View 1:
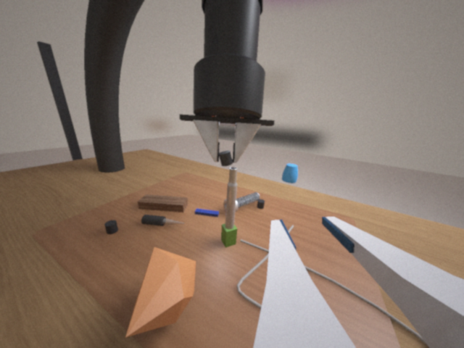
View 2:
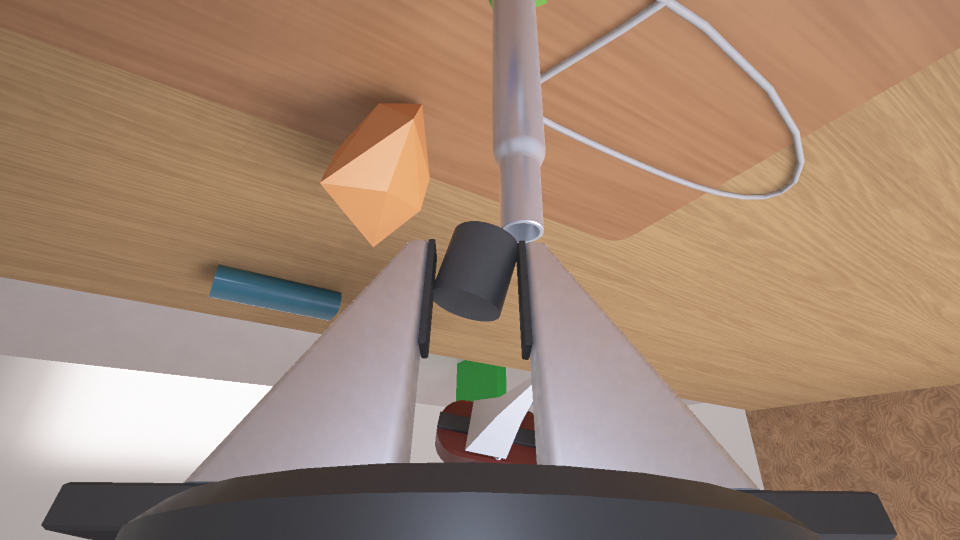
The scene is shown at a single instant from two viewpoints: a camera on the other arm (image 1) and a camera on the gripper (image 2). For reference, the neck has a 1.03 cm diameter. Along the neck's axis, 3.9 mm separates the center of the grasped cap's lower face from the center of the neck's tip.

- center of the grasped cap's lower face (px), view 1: [227, 164]
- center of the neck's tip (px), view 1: [233, 168]
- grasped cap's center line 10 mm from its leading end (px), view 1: [225, 157]
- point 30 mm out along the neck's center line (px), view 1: [235, 145]
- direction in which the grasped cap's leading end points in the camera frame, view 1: [0.22, 0.91, 0.35]
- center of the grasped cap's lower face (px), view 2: [486, 240]
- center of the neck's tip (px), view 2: [521, 232]
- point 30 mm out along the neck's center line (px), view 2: [526, 359]
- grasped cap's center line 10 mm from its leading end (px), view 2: [473, 279]
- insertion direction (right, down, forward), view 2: [0.01, -0.90, 0.44]
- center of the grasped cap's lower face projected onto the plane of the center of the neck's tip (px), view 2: [487, 225]
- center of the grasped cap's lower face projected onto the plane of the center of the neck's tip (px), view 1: [227, 167]

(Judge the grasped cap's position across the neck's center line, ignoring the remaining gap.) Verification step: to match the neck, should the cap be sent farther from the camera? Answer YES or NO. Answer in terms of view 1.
NO

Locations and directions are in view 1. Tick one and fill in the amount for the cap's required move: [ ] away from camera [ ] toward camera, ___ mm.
Toward camera, 2.4 mm

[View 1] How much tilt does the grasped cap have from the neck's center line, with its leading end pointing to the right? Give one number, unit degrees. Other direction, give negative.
+16

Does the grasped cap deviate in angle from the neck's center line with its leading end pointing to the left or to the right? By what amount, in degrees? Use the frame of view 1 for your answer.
16° right

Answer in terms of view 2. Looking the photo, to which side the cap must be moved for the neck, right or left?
Right

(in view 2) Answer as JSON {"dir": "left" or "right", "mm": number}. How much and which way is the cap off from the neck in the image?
{"dir": "left", "mm": 8.0}

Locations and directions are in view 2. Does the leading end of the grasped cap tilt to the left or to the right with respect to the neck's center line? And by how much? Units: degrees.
16° right
